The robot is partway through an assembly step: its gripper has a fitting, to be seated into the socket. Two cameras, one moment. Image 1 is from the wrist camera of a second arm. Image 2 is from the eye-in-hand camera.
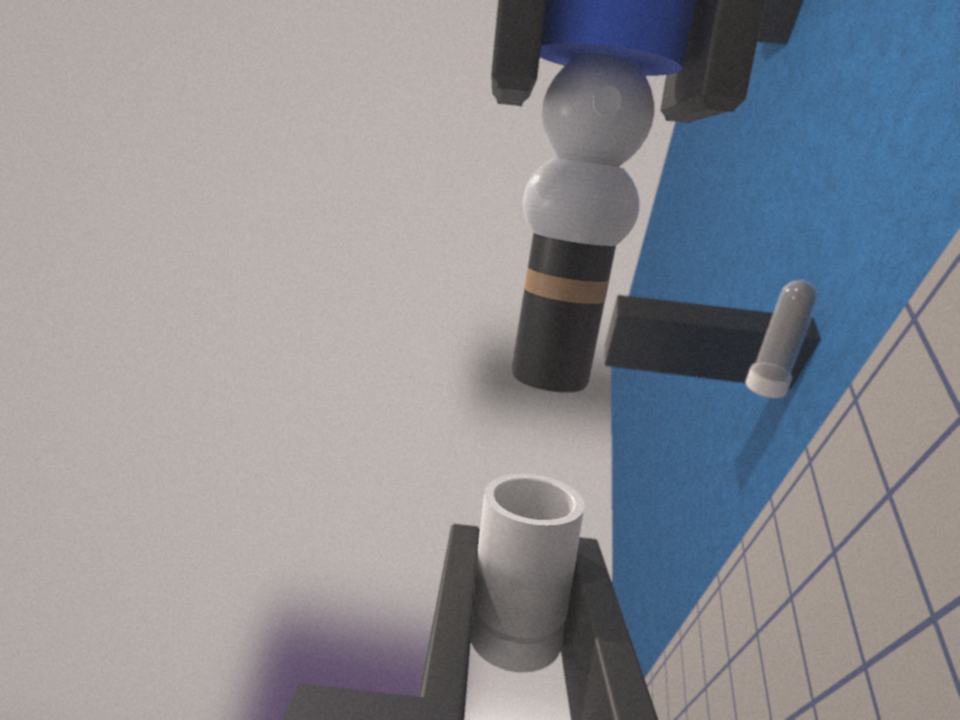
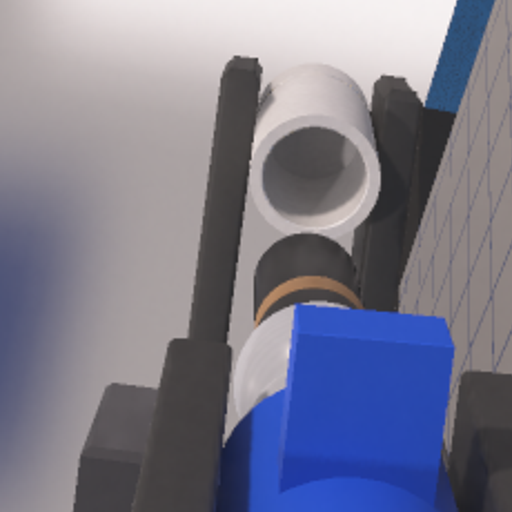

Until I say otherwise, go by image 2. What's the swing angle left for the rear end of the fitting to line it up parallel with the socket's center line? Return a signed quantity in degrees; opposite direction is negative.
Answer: +2.4
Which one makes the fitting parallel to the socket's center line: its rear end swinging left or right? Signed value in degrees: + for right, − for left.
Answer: -2.4
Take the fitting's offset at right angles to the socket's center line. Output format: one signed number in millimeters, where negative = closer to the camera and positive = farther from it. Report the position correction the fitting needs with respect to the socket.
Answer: -4.2
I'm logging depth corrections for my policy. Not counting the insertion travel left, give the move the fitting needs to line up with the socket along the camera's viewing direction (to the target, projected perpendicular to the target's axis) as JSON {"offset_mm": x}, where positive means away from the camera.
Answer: {"offset_mm": -4.2}
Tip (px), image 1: (549, 379)
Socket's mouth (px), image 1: (534, 497)
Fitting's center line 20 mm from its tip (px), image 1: (575, 231)
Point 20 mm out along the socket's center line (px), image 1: (551, 374)
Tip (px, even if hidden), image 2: (305, 280)
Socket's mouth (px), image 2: (314, 178)
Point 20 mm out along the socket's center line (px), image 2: (316, 239)
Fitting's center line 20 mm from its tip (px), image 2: (315, 368)
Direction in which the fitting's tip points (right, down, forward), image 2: [-0.02, -0.16, 0.99]
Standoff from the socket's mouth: 20.6 mm
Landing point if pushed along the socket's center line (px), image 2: (304, 212)
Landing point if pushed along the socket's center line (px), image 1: (531, 512)
